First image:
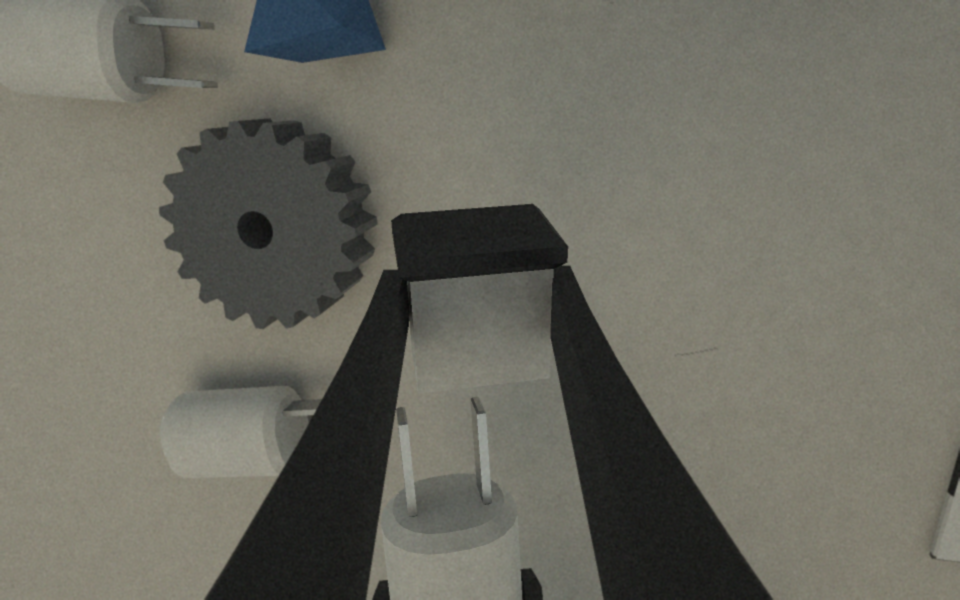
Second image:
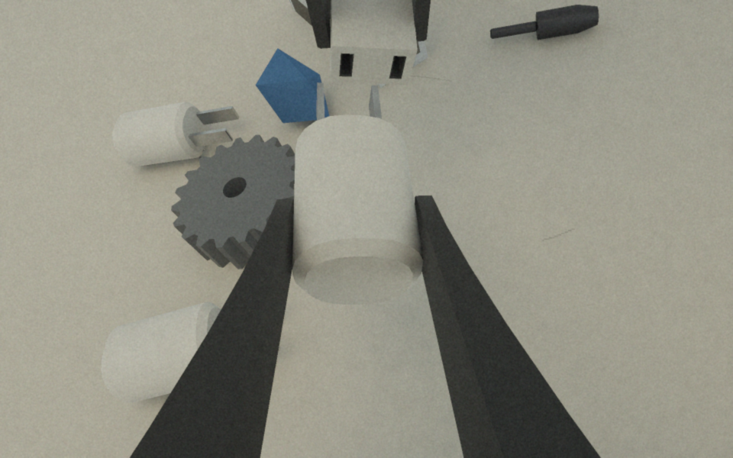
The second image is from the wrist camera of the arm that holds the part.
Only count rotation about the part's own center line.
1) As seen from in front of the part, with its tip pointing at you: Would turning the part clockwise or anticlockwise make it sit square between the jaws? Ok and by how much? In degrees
clockwise, 6.1 degrees
